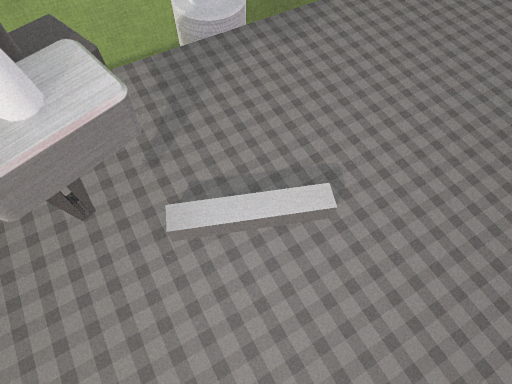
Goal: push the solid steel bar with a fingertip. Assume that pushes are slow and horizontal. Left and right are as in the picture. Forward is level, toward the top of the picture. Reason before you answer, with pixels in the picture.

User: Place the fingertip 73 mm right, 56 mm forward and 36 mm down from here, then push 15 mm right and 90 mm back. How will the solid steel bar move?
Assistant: Center of mass: (251, 211)
Path: (203, 173) to (214, 275)
Looking along the push, its line passes 36 mm right of the center of mass.
Pushing on the right turns it counterclockwise.
Answer: It slides, and turns counterclockwise by about 45° (seen from above).
